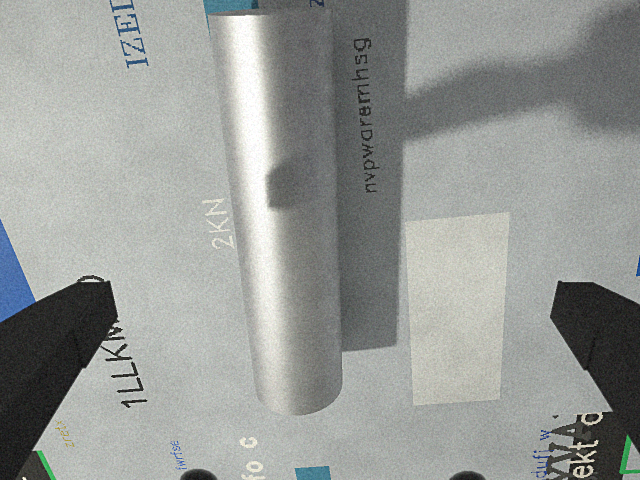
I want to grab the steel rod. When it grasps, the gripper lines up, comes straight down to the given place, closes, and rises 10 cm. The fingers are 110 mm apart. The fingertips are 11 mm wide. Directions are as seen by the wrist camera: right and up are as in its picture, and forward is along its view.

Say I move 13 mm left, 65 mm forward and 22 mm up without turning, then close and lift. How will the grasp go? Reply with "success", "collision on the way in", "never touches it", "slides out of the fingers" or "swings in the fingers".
success
